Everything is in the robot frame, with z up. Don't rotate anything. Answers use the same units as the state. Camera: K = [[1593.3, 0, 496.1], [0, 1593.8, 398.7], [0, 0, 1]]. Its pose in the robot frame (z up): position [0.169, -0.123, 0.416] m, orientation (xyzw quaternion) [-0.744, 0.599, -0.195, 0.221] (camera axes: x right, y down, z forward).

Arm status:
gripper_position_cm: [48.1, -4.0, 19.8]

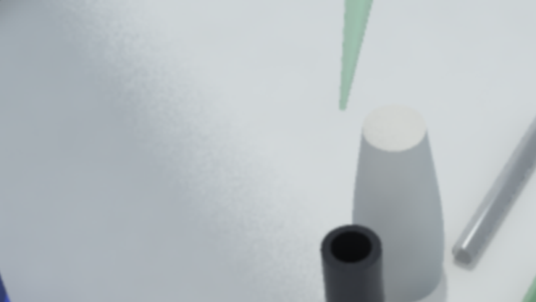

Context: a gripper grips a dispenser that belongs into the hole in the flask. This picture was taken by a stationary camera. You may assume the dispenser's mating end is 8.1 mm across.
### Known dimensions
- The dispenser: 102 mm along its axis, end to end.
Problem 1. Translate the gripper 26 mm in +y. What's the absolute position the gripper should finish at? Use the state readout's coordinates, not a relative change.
[48.1, -1.4, 19.8]

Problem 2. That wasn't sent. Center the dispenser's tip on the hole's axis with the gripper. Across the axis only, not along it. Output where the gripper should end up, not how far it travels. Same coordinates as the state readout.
[48.0, -4.0, 19.8]
